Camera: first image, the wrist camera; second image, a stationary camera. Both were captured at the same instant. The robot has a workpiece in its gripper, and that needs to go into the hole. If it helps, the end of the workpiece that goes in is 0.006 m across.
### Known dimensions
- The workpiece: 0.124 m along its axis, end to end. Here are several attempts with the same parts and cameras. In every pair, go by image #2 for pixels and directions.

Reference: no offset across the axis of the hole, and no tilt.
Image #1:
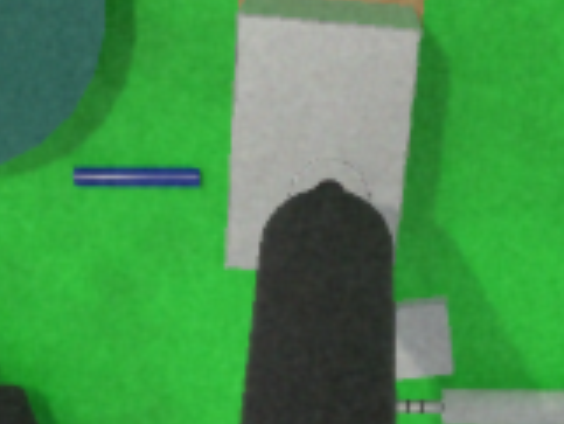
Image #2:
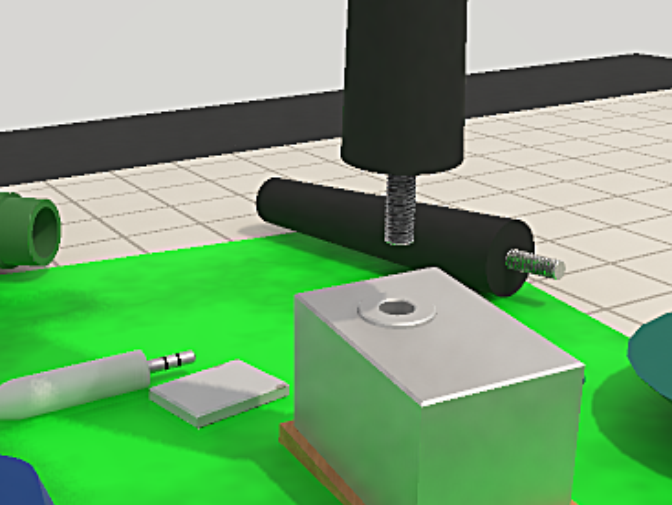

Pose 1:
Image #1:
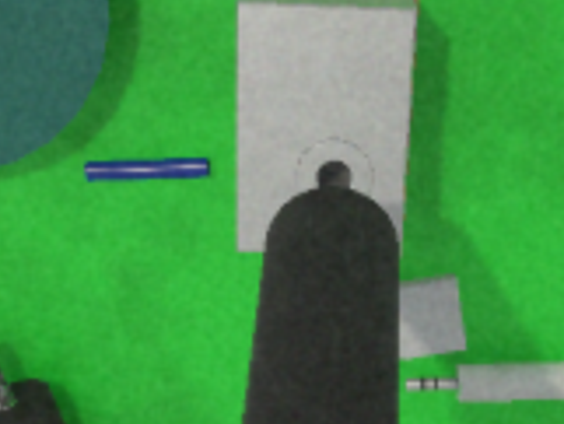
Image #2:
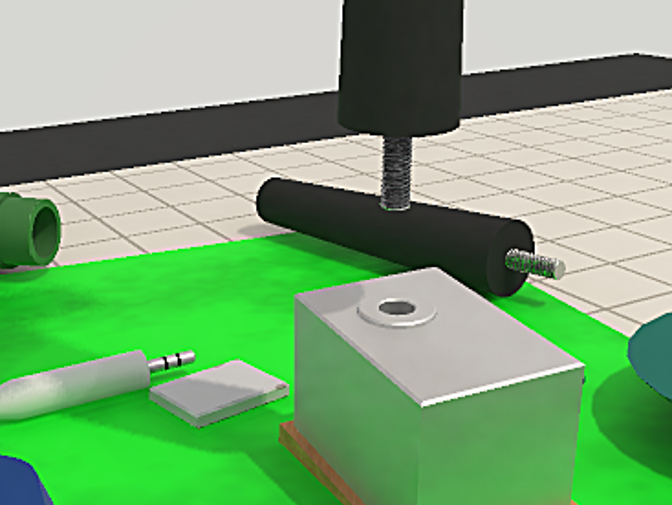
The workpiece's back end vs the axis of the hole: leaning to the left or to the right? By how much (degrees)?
0°
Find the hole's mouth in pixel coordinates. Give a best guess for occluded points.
[396, 306]
